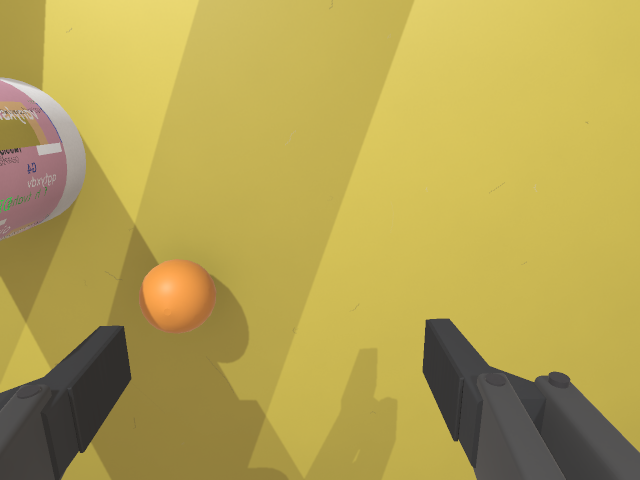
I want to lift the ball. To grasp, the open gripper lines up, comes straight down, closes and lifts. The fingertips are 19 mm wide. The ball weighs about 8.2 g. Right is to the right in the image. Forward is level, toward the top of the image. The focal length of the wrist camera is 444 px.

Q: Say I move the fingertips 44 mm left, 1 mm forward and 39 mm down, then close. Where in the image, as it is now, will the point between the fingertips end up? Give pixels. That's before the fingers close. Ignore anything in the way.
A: [172, 298]

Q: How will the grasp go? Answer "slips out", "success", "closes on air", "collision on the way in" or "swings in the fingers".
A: success
